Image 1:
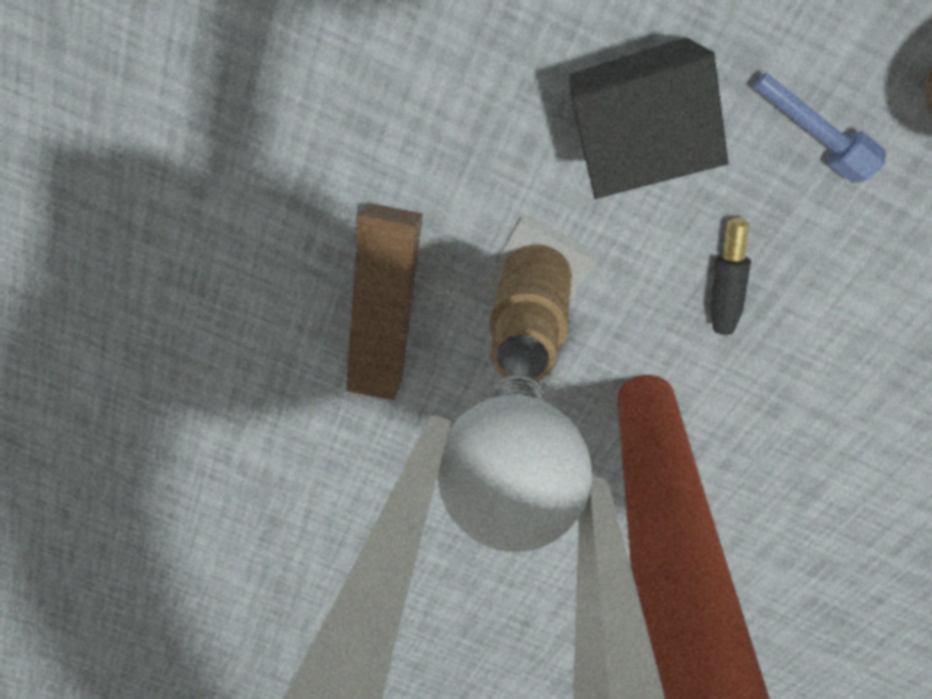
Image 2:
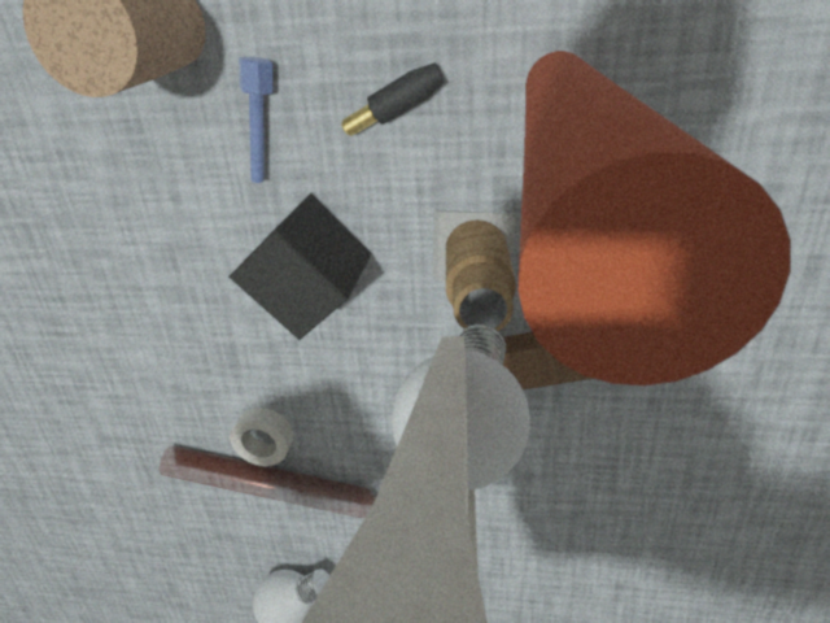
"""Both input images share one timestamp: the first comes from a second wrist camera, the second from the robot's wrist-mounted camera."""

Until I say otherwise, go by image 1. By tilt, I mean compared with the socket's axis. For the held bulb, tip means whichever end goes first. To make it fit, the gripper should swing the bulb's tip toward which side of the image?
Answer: Right

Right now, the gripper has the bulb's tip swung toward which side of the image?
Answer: Left

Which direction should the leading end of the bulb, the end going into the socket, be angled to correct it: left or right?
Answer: right

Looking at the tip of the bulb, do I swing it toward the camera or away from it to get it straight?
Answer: Toward

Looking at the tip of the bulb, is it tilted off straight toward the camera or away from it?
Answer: Away

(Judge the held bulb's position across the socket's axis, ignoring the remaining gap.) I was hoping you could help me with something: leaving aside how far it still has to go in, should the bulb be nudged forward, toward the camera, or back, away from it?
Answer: back

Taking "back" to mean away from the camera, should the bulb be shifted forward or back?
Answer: back
